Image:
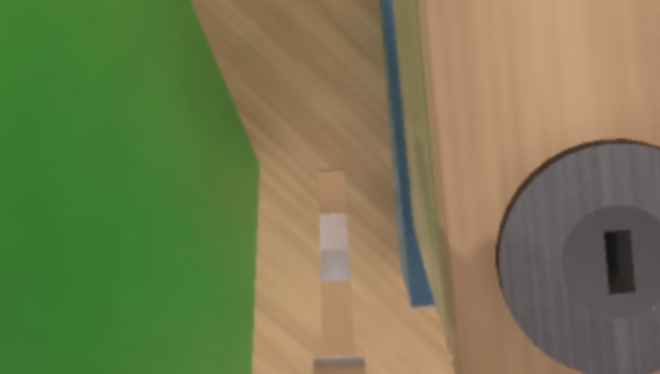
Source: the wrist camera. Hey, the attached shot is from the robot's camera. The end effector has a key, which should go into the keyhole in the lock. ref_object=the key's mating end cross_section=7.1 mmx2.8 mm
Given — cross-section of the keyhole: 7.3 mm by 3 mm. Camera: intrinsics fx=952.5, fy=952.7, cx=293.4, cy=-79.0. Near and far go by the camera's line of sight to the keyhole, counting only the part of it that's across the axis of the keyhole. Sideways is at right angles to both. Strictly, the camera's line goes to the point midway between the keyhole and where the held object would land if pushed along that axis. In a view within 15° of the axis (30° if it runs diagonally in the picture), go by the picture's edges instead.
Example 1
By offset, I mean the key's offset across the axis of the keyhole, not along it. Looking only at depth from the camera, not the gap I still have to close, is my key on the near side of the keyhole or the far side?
It's on the near side.

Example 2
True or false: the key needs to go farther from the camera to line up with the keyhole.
True

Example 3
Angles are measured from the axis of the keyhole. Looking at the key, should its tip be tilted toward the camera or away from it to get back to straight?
away

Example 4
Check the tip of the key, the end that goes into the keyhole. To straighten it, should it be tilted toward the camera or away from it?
Away from it
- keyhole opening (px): (619, 261)
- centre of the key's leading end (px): (331, 176)
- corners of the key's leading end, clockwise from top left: (318, 169), (343, 168), (344, 183), (319, 184)
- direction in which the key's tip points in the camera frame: [0.01, -0.41, 0.91]
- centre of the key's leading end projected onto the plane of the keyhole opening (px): (331, 171)
